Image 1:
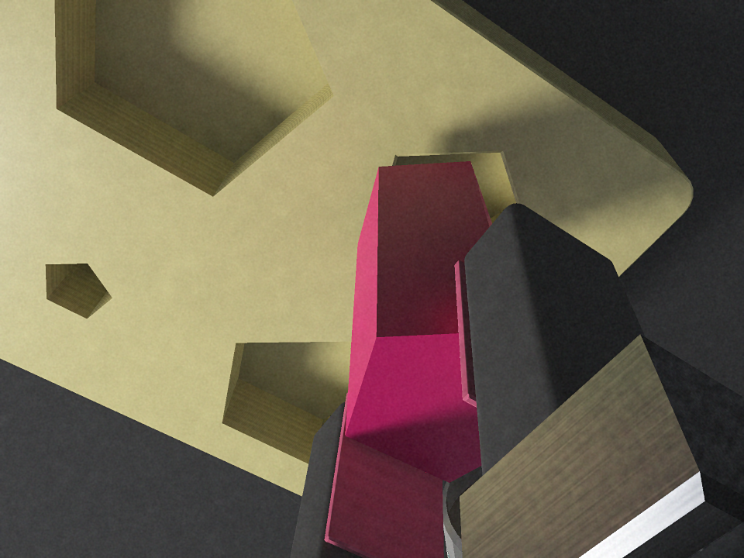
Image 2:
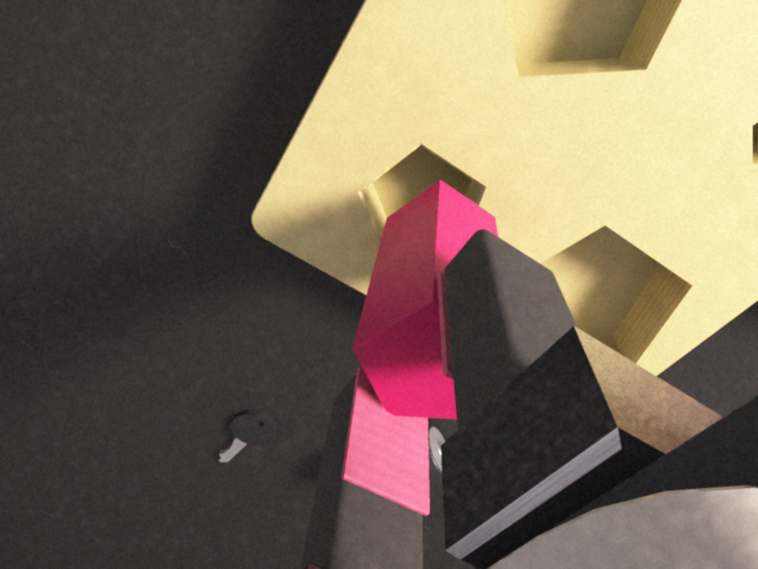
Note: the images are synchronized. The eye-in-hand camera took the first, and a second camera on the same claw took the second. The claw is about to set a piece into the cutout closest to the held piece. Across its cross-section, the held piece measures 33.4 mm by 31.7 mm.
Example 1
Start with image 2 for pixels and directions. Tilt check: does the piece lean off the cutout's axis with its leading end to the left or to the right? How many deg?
right, 3°
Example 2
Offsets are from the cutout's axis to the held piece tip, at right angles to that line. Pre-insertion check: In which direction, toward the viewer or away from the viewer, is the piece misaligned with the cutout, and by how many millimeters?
Away from the viewer, 4.7 mm
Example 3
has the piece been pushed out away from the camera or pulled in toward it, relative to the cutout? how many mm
pushed out away from the camera, 4.7 mm
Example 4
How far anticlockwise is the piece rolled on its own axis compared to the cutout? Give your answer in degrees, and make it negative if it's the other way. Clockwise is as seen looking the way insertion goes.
0
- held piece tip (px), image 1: x=426, y=220
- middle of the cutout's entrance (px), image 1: x=449, y=218
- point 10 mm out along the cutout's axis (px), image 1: x=450, y=237
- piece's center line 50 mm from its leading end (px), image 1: x=442, y=353
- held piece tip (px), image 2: x=440, y=232
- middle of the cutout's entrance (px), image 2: x=421, y=208
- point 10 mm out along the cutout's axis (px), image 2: x=421, y=221
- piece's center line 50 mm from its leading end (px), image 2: x=435, y=331
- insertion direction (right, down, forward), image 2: [0.07, -0.54, 0.84]
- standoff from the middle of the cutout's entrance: 9.1 mm
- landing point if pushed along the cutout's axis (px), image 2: x=439, y=220
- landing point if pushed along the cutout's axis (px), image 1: x=426, y=202
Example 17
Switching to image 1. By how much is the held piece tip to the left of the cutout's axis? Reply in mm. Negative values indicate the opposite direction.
5.6
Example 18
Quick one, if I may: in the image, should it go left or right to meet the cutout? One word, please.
right
